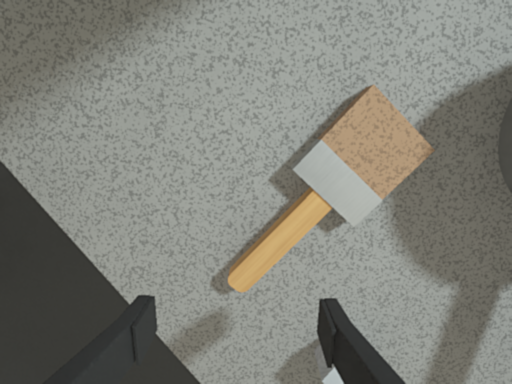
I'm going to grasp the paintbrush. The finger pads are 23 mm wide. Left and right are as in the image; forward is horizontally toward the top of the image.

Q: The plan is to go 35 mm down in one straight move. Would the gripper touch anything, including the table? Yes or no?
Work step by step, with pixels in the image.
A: Path of the gripper's tip: (237, 313) to (240, 279)
Height above the table: 53 mm to 18 mm
Nothing is in the way.
Answer: No
